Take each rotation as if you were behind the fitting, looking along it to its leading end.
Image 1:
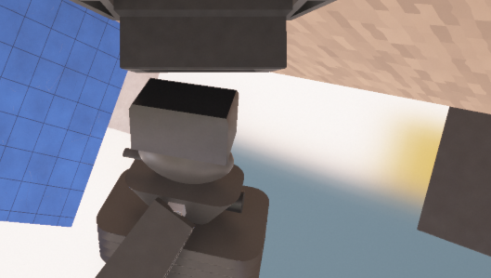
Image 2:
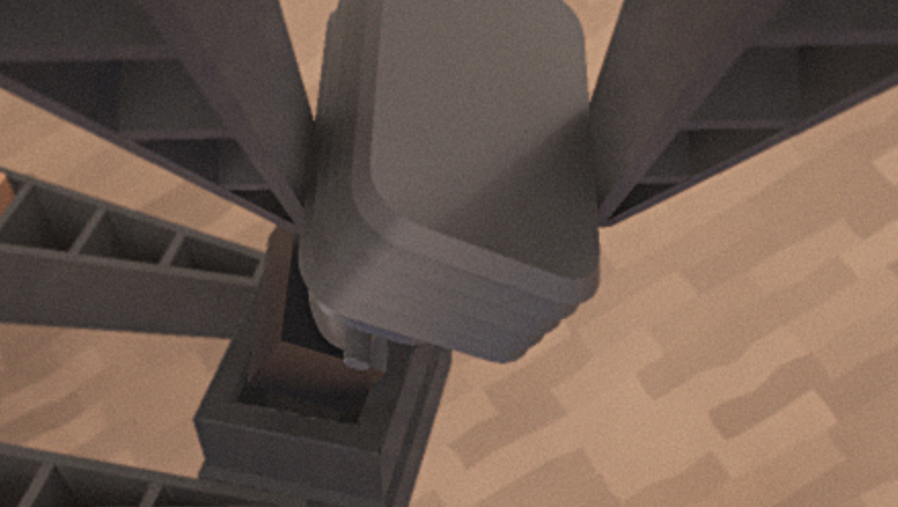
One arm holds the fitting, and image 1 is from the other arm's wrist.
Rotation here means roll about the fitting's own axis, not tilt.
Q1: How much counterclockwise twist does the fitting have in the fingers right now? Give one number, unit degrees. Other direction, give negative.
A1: -2
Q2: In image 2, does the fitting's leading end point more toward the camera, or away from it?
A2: away
